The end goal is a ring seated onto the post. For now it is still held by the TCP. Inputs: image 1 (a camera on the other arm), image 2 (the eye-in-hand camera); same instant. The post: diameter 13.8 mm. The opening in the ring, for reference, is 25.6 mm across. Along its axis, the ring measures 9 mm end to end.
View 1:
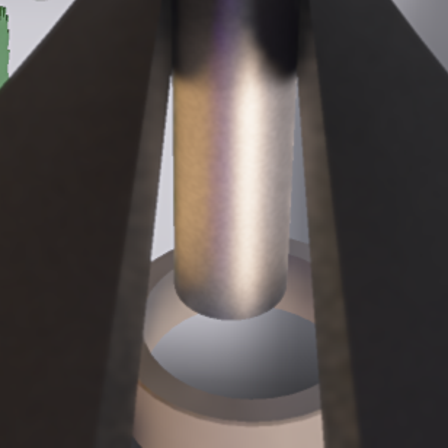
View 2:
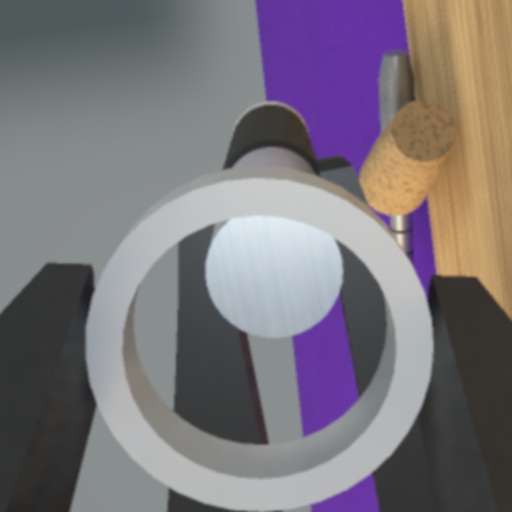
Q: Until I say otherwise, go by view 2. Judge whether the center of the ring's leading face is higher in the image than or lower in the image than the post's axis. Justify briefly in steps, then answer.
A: Leading end at [260, 326], post at [274, 272]
Gap along the axis ≈ 1.0 mm
Pushed straight on, it lands at [260, 323]
Its miss has a component of 51.6 px down in the image
Scale that way ≈ 9.61 px/mm
Offset = 51.6 / 9.61 = 5.4 mm
Answer: Lower
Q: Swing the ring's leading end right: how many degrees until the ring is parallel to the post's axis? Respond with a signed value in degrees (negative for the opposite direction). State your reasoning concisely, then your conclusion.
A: Leading end at [260, 326]
10 mm back along its center line: [259, 353]
If it were straight, that would be at [259, 354]
The difference has a component of 0.3 px left
At about 10.81 px/mm, that's 0.3 / 10.81 = 0.0 mm
Its tail end leans asin(0.0 / 10) = 0° that way
Answer: 0
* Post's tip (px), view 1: [230, 281]
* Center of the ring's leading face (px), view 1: [250, 316]
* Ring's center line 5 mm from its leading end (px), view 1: [249, 349]
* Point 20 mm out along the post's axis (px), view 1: [228, 404]
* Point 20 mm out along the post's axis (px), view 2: [275, 322]
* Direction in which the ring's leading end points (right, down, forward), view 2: [0.00, -0.27, 0.96]
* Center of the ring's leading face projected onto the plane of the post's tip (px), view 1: [250, 309]
